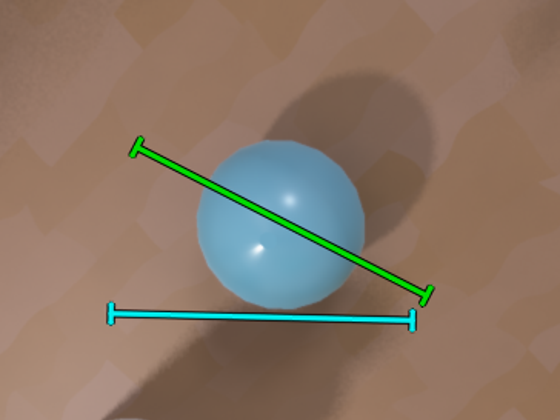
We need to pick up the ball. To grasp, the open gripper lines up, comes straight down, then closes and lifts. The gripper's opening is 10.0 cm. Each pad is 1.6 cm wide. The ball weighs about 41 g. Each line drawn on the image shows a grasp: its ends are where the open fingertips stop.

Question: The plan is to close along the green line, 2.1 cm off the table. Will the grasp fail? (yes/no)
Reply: no
